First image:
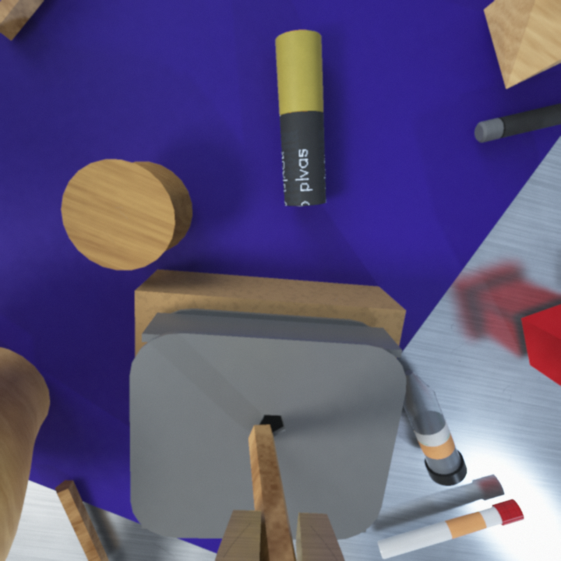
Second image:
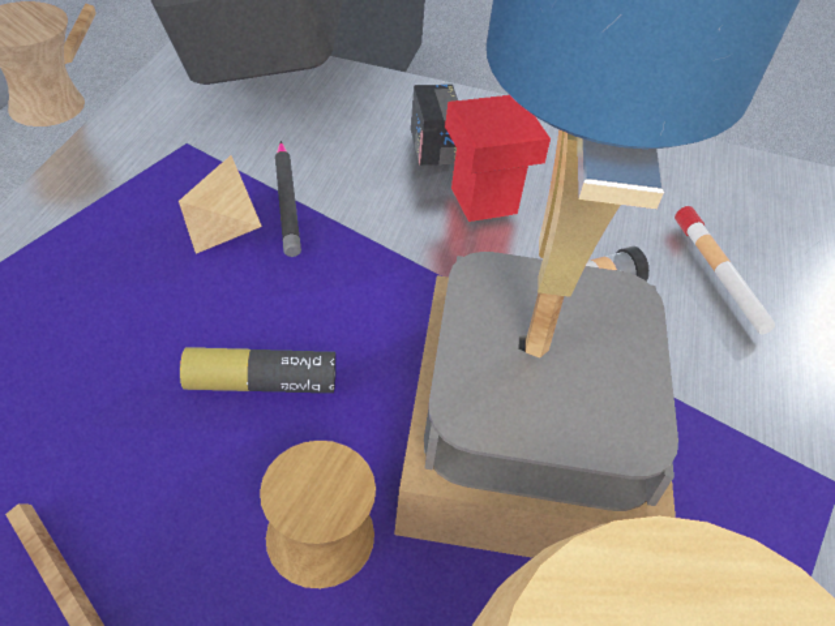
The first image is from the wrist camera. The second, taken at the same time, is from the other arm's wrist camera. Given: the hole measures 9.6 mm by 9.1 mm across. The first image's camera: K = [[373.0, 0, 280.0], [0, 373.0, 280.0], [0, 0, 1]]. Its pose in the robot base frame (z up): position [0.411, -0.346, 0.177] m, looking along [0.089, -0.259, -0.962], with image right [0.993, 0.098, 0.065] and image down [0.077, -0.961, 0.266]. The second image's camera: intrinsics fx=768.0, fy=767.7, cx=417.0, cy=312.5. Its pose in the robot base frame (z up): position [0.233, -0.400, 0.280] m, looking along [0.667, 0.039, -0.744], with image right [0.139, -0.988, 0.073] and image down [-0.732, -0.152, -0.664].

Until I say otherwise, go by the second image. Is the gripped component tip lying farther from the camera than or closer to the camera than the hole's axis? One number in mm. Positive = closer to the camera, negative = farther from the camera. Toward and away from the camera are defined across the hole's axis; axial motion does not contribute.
3.3

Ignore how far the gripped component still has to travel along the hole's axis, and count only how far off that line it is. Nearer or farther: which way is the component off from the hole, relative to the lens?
Nearer

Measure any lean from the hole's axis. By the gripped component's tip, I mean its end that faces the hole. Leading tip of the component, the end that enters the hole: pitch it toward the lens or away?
Away

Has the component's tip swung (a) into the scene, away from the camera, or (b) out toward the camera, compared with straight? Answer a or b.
b
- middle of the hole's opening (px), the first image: [271, 425]
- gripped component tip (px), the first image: [261, 434]
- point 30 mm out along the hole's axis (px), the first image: [276, 492]
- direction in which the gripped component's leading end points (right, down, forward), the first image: [-0.14, -0.27, 0.95]
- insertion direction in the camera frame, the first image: [-0.07, -0.27, 0.96]
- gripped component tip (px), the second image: [536, 348]
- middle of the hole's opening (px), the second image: [529, 344]
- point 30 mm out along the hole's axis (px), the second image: [545, 289]
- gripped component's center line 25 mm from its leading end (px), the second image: [549, 299]
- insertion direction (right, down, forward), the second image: [-0.07, 0.66, 0.74]
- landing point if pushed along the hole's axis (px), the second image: [534, 352]
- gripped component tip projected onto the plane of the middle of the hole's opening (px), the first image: [261, 429]

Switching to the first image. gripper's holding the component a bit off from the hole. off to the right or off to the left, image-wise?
to the left
